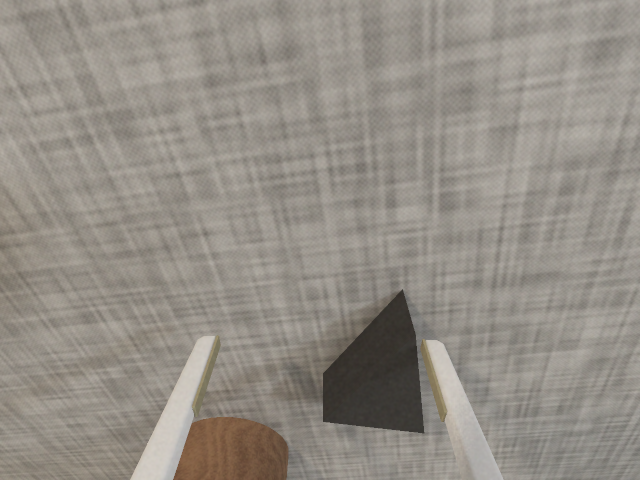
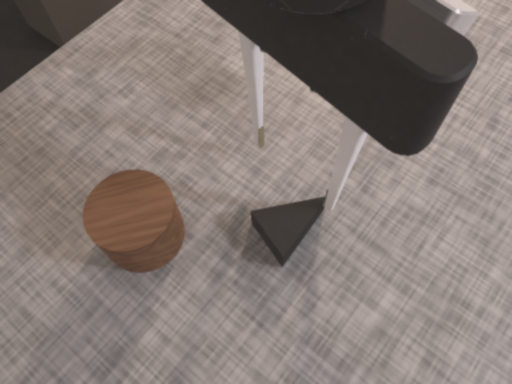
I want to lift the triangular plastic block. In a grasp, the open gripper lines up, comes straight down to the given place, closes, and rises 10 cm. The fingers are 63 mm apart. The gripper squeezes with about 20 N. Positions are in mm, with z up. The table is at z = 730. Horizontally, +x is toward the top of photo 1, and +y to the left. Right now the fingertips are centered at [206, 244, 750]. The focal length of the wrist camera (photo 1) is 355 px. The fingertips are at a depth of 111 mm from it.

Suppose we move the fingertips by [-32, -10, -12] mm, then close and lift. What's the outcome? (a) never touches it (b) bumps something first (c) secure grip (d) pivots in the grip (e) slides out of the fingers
c

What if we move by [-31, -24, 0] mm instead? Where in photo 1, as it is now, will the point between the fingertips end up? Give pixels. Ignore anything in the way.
[386, 402]
